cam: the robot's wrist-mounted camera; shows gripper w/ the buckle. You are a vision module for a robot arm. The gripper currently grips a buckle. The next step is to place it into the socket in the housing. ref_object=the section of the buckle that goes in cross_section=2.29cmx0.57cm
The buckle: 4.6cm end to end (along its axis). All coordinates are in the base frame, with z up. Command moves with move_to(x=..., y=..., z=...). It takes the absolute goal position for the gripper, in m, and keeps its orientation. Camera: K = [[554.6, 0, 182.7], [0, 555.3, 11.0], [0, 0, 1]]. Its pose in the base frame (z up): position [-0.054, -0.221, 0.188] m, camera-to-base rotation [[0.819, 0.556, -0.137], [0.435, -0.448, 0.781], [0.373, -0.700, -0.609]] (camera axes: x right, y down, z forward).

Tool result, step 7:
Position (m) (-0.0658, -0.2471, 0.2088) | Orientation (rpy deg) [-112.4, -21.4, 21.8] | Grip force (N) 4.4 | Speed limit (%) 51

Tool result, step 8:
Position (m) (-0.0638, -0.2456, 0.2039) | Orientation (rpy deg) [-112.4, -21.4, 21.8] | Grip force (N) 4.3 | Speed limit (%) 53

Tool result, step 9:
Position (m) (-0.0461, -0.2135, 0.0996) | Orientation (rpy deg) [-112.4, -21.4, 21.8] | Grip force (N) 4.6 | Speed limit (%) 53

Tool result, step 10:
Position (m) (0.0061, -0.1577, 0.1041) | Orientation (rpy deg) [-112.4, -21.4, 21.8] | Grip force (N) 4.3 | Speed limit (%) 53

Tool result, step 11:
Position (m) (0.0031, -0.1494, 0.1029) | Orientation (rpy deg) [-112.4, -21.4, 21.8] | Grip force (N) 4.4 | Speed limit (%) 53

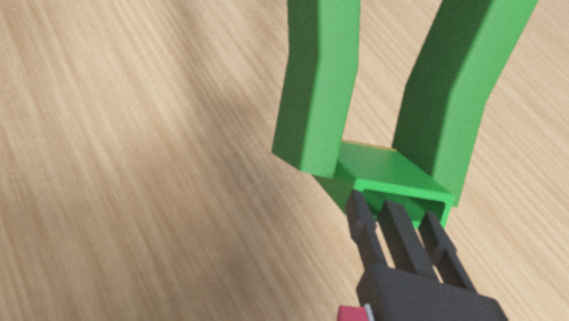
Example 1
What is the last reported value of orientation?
[-112.4, -21.4, 21.8]
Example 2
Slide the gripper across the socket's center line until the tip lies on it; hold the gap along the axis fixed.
move_to(x=0.0082, y=-0.1468, z=0.1033)
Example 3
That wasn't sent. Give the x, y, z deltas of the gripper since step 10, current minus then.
(-0.0030, 0.0083, -0.0012)
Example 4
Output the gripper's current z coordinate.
0.1029 m
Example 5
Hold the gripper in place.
move_to(x=0.0031, y=-0.1494, z=0.1029)
